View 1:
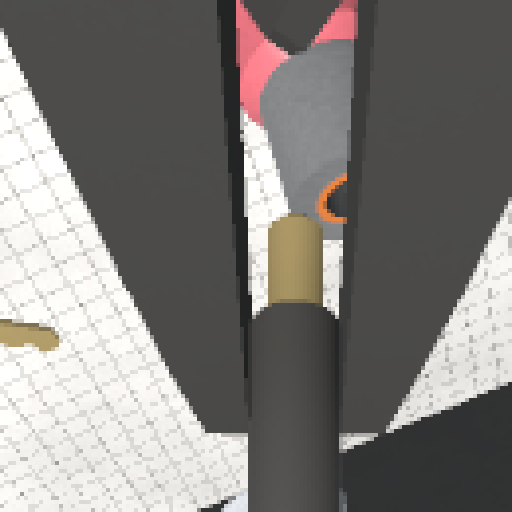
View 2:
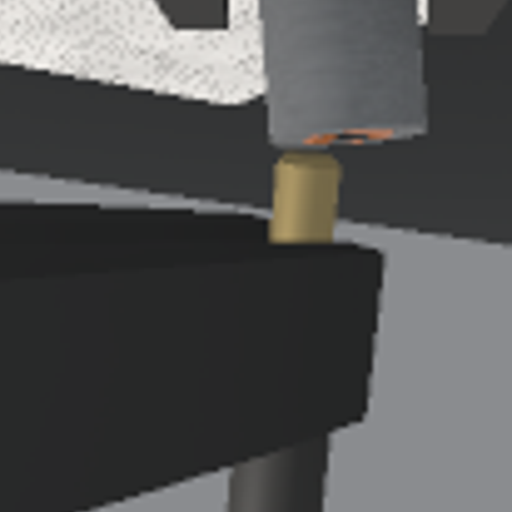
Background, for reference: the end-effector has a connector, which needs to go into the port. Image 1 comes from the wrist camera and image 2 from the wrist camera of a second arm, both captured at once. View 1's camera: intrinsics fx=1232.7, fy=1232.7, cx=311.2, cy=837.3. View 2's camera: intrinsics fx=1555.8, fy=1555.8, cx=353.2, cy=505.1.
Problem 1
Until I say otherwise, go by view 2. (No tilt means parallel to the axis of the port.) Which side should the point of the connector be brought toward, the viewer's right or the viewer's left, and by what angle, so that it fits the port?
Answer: The viewer's left, 10.8°

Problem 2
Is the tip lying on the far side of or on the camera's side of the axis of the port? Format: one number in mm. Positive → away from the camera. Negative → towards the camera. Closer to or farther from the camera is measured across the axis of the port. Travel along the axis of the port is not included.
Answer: +5

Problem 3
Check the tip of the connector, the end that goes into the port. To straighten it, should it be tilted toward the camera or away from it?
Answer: Away from it

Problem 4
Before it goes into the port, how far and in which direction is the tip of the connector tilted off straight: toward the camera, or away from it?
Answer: 11.4° toward the camera
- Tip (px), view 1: [295, 224]
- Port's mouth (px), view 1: [353, 196]
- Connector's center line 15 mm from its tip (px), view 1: [294, 364]
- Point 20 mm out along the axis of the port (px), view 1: [408, 377]
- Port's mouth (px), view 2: [348, 136]
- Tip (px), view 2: [310, 153]
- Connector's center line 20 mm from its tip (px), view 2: [288, 377]
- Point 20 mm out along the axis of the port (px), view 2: [368, 378]
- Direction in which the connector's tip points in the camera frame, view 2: [0.11, -0.94, -0.33]
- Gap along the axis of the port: 1 mm
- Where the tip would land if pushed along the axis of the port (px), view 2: [309, 145]
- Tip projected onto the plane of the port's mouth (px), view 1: [293, 218]
